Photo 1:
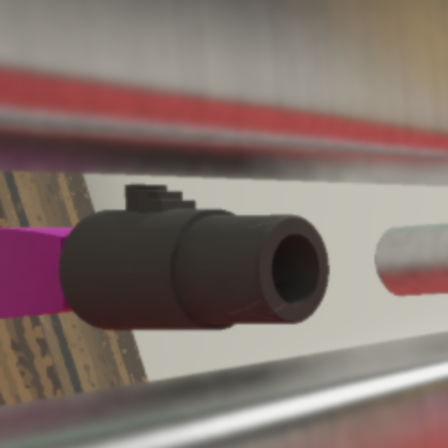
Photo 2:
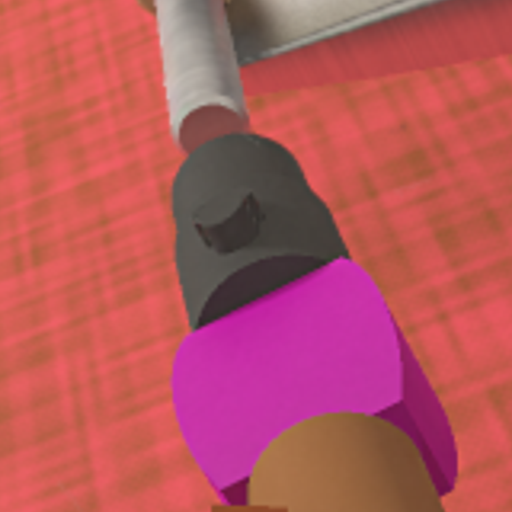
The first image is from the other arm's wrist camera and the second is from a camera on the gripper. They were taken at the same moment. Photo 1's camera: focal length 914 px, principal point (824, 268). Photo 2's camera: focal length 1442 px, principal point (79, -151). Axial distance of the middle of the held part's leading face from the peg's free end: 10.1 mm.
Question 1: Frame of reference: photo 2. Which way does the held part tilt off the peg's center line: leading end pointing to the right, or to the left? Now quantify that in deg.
Left, 4°
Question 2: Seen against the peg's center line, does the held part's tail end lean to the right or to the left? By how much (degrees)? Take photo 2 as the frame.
Right, 4°
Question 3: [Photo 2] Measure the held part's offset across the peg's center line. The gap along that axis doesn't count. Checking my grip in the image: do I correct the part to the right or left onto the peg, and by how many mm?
Left, 1.3 mm
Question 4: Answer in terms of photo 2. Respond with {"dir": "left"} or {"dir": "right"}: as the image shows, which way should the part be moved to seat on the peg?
{"dir": "left"}
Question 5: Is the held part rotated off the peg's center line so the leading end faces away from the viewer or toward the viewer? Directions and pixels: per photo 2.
Away
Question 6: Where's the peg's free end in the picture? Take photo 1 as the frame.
(394, 261)
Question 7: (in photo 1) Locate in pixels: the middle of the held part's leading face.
(296, 269)
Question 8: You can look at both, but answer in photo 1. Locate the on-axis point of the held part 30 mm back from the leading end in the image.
(25, 270)
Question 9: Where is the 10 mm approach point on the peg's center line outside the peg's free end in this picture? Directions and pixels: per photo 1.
(307, 267)
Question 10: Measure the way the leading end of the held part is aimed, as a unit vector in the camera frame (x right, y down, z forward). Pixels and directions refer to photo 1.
[1.00, 0.00, -0.10]
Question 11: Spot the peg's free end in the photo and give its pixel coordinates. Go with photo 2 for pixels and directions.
(211, 133)
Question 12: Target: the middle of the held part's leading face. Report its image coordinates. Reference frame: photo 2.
(238, 193)
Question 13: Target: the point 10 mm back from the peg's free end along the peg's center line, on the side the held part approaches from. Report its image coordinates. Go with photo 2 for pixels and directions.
(222, 198)
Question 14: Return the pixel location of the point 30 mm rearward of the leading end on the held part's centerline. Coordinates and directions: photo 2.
(318, 432)
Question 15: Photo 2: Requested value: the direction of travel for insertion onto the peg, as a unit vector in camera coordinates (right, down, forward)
[0.00, -0.35, 0.94]
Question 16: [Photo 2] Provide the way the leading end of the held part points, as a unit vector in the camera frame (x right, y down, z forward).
[-0.06, -0.25, 0.97]
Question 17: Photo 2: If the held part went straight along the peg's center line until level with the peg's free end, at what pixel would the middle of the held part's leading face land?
(225, 128)
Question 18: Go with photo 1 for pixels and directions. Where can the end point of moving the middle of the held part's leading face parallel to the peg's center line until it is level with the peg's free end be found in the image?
(385, 263)
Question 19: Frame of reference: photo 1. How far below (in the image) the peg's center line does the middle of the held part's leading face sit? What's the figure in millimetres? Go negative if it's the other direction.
0.1
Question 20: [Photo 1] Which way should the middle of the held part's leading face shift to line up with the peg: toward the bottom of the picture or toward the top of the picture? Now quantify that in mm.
Up, 0.1 mm
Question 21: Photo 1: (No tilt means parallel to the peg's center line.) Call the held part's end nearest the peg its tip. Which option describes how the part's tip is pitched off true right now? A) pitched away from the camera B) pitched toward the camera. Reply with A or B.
A
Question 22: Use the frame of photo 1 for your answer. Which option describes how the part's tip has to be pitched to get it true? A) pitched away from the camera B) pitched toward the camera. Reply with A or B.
B
